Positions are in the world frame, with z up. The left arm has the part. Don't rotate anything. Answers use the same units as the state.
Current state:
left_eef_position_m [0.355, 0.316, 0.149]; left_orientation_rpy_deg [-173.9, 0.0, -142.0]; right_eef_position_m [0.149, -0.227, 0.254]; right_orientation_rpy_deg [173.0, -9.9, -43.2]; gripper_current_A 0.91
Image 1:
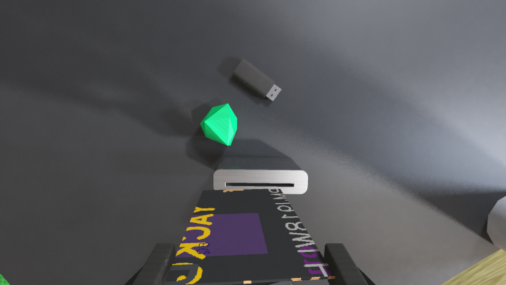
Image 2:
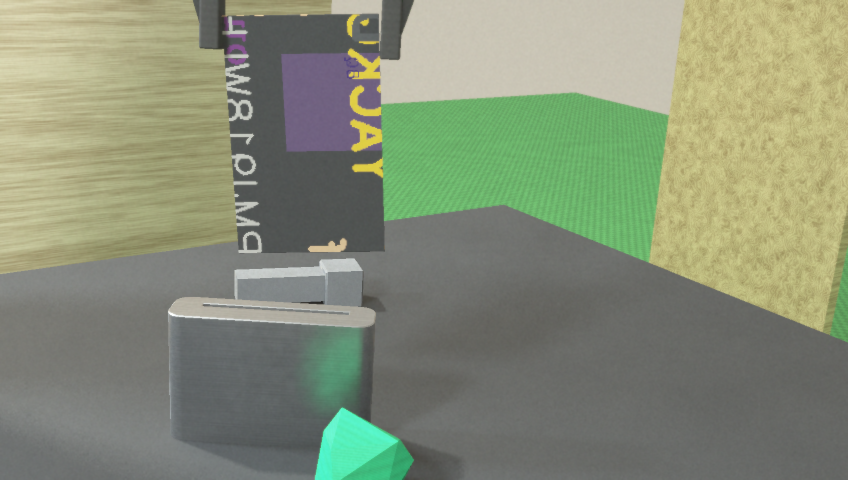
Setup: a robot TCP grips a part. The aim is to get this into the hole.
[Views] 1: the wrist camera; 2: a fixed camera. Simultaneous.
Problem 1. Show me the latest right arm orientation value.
[173.0, -9.9, -43.2]

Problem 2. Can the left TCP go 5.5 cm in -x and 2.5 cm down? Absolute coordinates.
[0.300, 0.316, 0.124]
